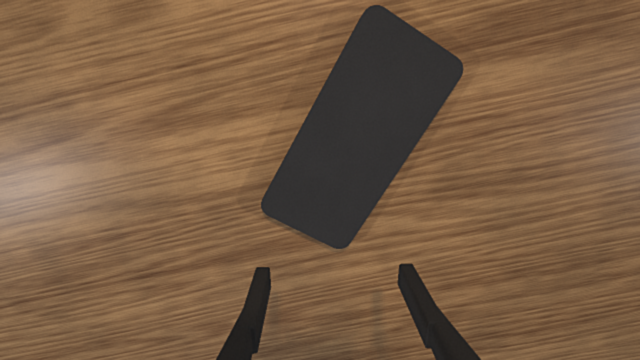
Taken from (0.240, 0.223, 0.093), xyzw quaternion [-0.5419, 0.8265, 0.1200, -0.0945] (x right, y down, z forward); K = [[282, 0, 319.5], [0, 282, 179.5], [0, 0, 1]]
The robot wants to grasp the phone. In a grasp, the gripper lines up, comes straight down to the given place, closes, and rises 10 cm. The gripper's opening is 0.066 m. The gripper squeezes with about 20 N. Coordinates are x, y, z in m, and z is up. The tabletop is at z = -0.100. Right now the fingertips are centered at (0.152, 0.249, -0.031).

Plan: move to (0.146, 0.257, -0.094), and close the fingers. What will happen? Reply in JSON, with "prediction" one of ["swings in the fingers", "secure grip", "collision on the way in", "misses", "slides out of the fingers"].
{"prediction": "slides out of the fingers"}

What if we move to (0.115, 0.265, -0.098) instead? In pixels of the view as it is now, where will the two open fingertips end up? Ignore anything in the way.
(285, 267) and (369, 265)

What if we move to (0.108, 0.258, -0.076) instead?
(295, 288) and (387, 286)

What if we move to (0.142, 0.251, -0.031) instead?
(274, 292) and (399, 289)

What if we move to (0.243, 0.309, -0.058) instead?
(101, 153) and (224, 151)
